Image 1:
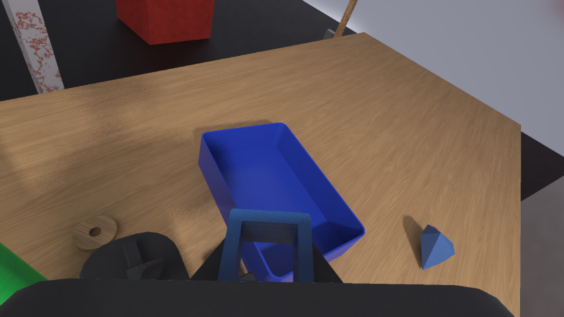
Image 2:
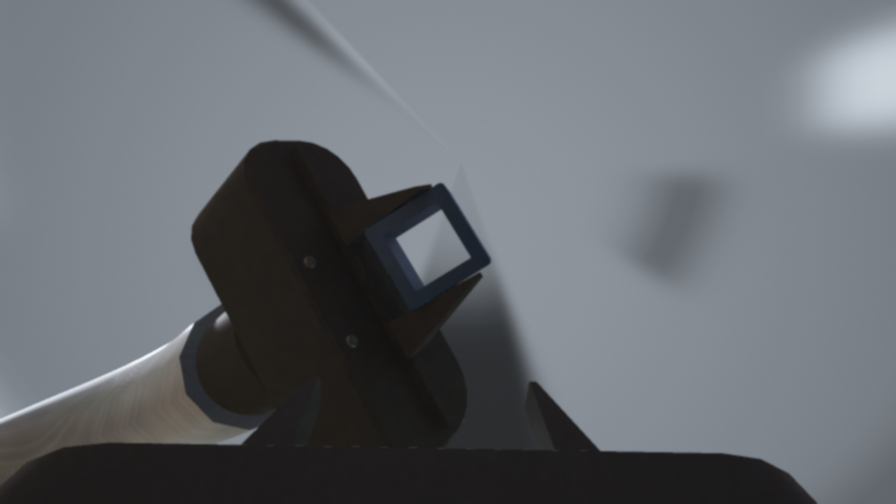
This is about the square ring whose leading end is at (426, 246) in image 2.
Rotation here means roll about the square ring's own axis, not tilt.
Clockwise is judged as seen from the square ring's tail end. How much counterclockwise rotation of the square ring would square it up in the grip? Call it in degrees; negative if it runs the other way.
2
